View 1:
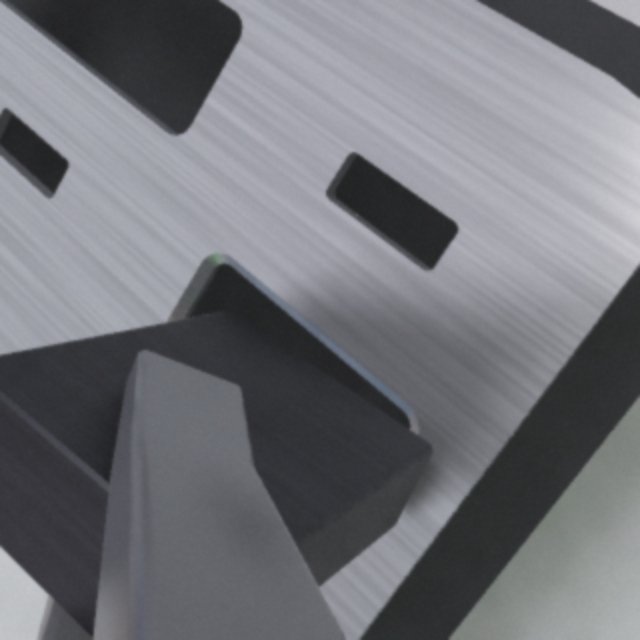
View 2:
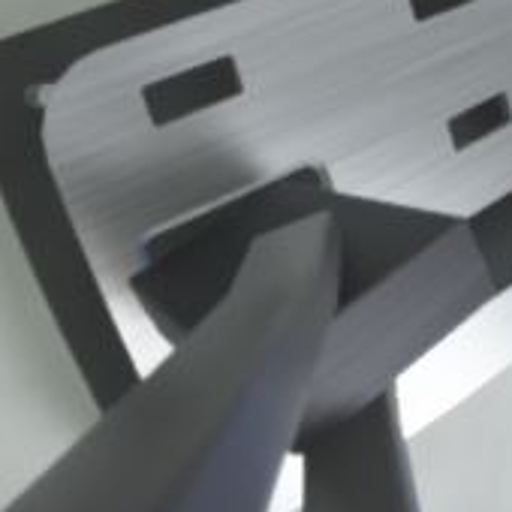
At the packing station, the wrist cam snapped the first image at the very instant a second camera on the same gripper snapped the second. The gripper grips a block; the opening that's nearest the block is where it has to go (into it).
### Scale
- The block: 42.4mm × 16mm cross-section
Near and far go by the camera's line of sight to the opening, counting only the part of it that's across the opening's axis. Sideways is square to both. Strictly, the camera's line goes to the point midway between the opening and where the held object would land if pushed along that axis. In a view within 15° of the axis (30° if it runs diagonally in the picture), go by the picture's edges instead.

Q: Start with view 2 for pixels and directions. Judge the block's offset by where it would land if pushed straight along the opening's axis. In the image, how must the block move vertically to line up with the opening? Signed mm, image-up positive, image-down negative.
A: +6 mm
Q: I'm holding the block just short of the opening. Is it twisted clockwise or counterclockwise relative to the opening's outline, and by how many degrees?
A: Counterclockwise, 8 degrees.
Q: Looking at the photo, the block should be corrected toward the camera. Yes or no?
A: No
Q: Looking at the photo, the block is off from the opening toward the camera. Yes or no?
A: Yes
